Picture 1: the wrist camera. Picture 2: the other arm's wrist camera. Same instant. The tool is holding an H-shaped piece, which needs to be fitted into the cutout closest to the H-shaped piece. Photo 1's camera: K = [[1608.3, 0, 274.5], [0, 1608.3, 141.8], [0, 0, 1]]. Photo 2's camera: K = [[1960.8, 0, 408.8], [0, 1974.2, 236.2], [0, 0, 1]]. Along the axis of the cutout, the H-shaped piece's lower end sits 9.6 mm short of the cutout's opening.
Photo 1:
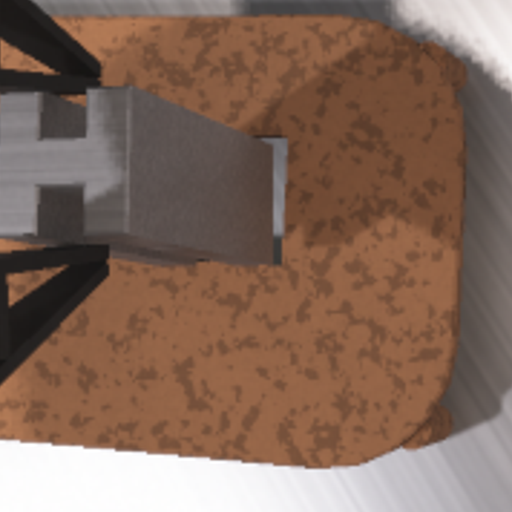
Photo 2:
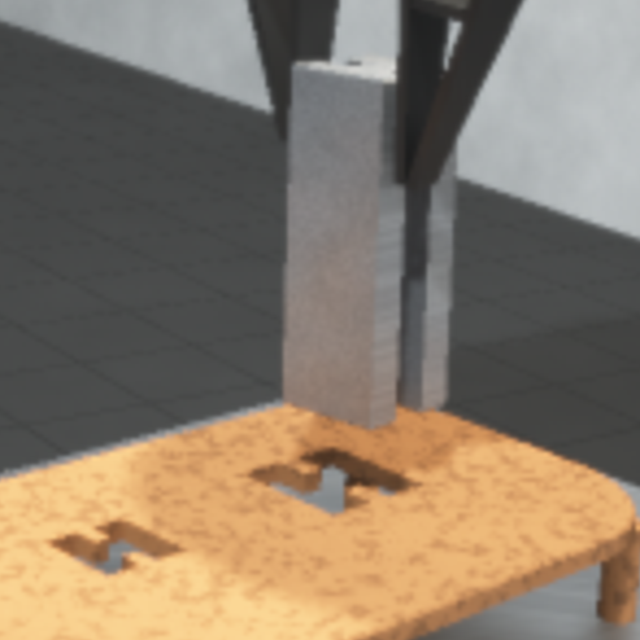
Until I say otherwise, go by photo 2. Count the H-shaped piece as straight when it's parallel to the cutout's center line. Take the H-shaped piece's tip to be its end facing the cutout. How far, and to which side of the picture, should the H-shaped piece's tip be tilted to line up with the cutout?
2° to the left
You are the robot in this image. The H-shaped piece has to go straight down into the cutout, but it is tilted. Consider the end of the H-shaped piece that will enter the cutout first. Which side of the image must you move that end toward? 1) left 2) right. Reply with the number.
1
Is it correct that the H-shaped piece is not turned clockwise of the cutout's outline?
Yes
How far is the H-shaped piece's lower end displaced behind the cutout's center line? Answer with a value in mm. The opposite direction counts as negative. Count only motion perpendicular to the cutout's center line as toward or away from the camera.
1.1
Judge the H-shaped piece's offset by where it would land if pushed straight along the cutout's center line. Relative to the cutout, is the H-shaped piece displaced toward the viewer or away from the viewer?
Away from the viewer
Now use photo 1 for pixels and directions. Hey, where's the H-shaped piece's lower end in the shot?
(218, 206)
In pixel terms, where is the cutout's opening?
(223, 198)
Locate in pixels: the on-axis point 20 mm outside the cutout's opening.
(162, 186)
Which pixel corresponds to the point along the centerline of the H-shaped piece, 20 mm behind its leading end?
(152, 187)
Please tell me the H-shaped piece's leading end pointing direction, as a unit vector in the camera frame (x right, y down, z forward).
[0.33, 0.14, 0.93]
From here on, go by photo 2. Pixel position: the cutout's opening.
(333, 479)
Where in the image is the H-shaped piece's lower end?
(363, 405)
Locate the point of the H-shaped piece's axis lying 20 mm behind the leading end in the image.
(369, 247)
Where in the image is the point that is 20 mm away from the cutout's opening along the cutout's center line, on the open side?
(344, 325)
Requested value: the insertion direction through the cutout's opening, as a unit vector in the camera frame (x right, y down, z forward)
[-0.08, 0.97, 0.25]
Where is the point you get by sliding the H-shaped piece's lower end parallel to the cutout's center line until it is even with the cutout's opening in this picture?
(358, 477)
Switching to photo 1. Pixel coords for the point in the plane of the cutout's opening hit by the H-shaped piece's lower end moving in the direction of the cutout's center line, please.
(244, 211)
